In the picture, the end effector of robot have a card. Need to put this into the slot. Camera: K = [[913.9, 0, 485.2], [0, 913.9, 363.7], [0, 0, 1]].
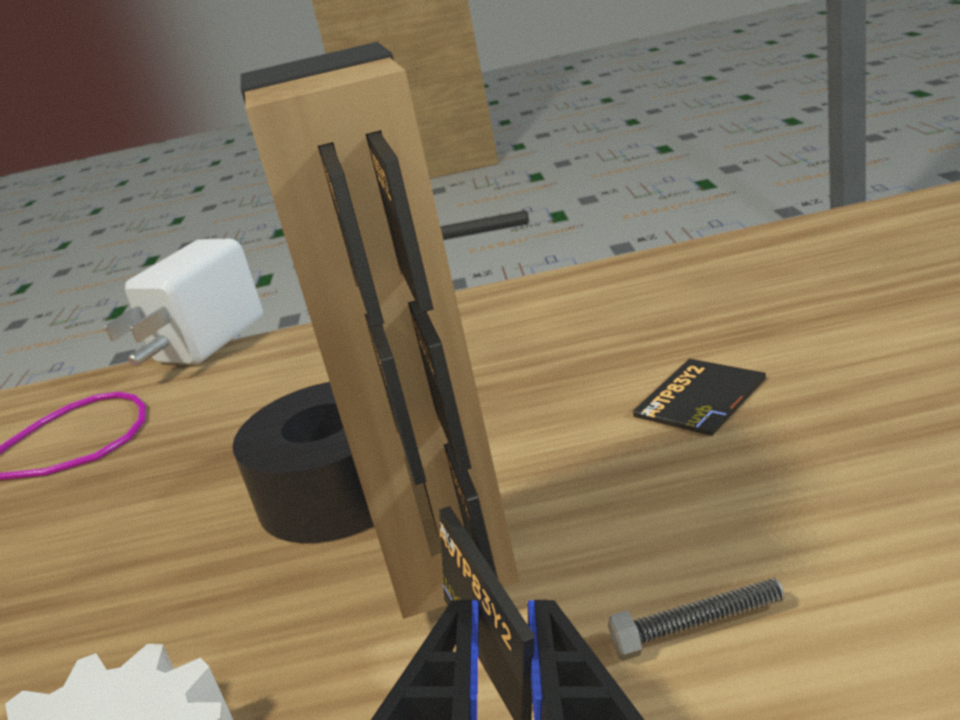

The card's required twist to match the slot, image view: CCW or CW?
CCW
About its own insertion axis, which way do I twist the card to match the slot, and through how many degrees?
Counterclockwise, through 7 degrees.
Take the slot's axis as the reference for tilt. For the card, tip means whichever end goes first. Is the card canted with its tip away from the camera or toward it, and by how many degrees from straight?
Tip toward the camera, 12°
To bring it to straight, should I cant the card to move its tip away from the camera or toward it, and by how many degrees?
Tip away from the camera, 12°
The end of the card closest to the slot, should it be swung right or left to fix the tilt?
It should be swung right.
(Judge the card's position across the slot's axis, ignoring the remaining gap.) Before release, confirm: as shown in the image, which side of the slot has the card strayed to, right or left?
Right
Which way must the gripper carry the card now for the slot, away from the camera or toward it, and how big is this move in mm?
Toward the camera, 4 mm.
